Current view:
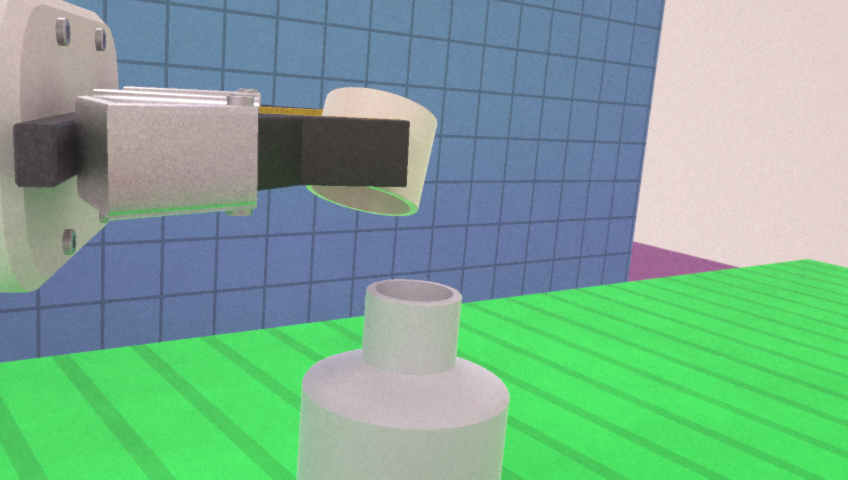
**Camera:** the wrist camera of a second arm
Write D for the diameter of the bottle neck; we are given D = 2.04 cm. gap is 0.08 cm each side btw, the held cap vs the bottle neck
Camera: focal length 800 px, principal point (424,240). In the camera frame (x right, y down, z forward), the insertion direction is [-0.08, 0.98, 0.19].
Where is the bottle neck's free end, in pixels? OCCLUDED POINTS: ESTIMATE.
(414,290)

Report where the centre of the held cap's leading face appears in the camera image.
(361,198)

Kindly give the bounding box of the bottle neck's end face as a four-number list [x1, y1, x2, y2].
[368, 279, 460, 303]

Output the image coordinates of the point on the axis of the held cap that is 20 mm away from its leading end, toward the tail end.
(381,113)

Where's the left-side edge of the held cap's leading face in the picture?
(304,185)

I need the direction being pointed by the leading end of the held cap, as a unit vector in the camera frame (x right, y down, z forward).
[-0.21, 0.96, -0.20]

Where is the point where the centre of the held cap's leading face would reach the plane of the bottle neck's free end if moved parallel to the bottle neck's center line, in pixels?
(355,276)

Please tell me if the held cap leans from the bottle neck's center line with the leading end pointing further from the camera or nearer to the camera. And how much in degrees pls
Nearer, 22 degrees

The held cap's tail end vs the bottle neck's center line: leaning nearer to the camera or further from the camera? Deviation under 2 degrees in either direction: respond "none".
Further

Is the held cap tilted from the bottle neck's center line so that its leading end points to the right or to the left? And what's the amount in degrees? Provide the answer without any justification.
Left, 8 degrees

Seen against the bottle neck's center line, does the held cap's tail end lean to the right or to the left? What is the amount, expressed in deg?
Right, 8 degrees

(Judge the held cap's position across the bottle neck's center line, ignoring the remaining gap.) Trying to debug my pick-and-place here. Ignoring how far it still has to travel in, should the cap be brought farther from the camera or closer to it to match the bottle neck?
Closer
